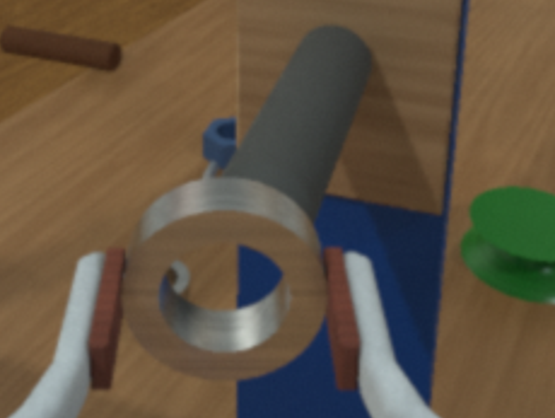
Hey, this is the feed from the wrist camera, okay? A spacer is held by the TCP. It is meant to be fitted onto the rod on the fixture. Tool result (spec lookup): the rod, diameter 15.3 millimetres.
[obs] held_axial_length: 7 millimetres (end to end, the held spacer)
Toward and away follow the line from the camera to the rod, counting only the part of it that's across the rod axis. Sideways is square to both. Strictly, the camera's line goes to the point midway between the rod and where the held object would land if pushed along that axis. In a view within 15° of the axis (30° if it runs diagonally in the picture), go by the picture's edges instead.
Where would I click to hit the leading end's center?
[224, 260]
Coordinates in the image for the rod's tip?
[259, 216]
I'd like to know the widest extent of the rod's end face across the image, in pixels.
79 px
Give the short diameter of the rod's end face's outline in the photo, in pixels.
62 px
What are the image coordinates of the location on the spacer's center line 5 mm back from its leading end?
[224, 286]
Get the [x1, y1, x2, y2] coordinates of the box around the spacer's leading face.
[128, 176, 320, 338]
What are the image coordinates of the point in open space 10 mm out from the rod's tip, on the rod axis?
[237, 260]
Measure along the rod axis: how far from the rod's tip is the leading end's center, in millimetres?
14.2 mm
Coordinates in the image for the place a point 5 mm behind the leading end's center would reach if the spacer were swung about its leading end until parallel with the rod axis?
[211, 285]
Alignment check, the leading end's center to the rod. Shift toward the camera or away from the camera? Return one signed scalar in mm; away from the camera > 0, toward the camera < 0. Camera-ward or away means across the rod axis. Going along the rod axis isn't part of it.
+2.7
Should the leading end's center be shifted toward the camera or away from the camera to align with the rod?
away
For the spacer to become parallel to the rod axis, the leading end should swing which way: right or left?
right
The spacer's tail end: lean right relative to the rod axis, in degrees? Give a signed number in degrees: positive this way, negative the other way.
+17.0
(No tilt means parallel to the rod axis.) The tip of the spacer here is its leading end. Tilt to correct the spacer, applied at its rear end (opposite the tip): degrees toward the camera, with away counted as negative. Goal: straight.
-7.4°
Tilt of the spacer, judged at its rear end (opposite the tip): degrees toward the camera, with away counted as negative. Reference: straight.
7.4°
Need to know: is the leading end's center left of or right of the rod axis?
left
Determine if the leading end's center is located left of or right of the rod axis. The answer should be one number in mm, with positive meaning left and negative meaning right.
+1.6
